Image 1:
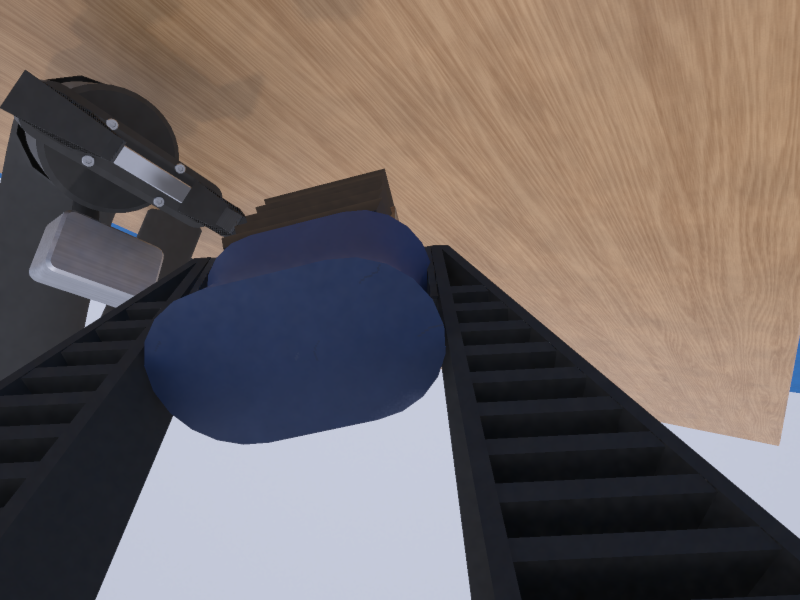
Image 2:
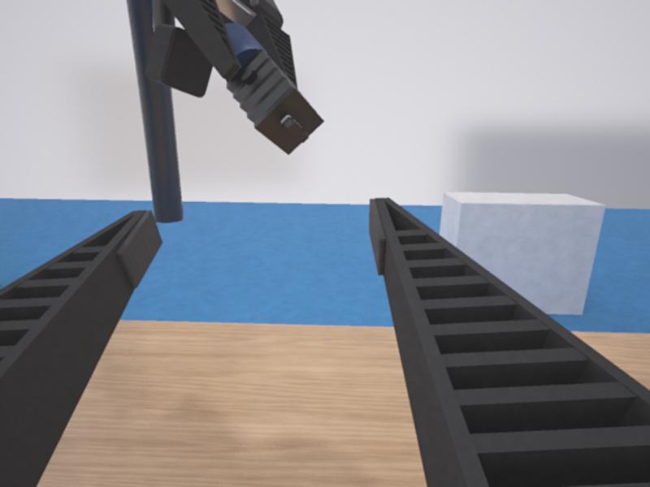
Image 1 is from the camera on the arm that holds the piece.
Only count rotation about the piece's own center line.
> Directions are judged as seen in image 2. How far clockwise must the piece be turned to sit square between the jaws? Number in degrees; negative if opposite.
-11
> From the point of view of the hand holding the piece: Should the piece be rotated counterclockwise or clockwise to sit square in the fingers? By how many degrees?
Clockwise, 11 deg
